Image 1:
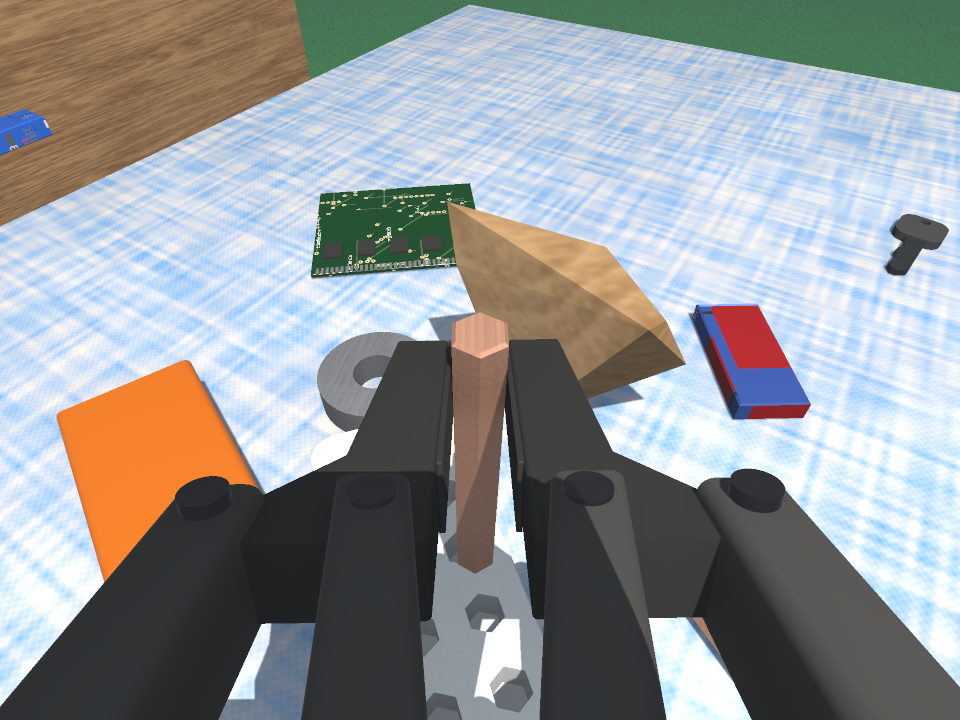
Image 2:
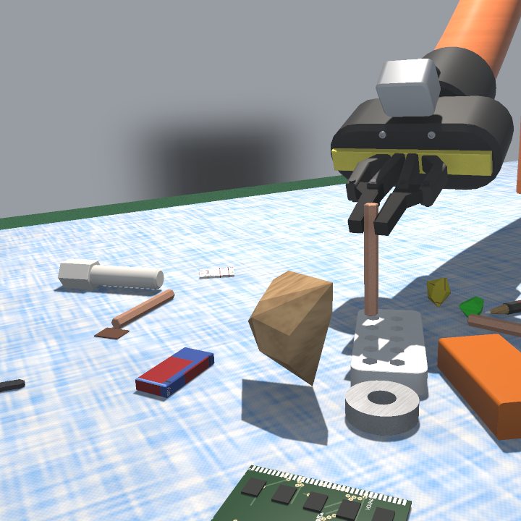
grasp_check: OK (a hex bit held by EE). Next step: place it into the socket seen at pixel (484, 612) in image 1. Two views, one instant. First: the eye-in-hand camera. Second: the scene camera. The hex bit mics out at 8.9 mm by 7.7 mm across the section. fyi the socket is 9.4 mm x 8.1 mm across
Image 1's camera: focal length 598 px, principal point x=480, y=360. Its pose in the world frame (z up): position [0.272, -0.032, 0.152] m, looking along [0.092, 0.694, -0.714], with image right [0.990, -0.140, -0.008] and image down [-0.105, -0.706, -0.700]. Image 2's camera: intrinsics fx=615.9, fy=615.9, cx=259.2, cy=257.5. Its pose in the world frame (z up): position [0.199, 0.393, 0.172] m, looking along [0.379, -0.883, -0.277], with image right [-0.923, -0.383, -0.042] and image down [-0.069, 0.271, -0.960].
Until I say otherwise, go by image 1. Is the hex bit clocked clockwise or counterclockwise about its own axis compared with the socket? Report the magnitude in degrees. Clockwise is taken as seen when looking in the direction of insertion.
Clockwise, 18 degrees

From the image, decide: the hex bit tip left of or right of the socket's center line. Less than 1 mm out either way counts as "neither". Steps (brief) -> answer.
Leading end at x=475, y=555, socket at x=484, y=612
Gap along the axis ≈ 12.3 mm
Pushed straight in, it lands at x=475, y=579
Its miss has a component of 8.5 px left
Scale that way ≈ 4.29 px/mm
Offset = 8.5 / 4.29 = 2.0 mm
=> Left

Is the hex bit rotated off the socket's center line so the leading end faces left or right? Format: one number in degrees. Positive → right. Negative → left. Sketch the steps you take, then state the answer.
Leading end at x=475, y=555
50 mm back along its center line: x=478, y=422
If it were straight, that would be at x=470, y=412
The difference has a component of 7.1 px right
At about 6.17 px/mm, that's 7.1 / 6.17 = 1.2 mm
Its top leans asin(1.2 / 50) = 1° that way, so its leading end points left
=> -1

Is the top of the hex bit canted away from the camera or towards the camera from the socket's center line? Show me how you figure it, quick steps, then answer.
Leading end at x=475, y=555
50 mm back along its center line: x=478, y=422
If it were straight, that would be at x=470, y=412
The difference has a component of 10.2 px towards the camera
At about 4.82 px/mm, that's 10.2 / 4.82 = 2.1 mm
Its top leans asin(2.1 / 50) = 2° that way, so its leading end points away from the camera
=> Towards

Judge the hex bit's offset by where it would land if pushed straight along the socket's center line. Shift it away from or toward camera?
Toward

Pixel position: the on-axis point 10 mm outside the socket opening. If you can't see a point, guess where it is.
x=484, y=594

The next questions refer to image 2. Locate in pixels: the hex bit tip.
x=371, y=314

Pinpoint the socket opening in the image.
x=372, y=327

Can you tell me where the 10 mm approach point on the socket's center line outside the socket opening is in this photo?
x=372, y=313

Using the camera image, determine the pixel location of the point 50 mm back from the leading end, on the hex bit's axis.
x=371, y=237

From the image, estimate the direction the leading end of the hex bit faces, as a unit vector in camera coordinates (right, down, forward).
[0.04, 0.97, 0.23]

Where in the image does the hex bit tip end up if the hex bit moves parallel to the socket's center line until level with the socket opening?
x=371, y=332

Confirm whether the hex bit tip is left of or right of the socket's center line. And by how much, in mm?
Left, 0.7 mm

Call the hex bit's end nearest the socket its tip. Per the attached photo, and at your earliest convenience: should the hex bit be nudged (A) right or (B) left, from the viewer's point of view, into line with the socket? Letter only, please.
A
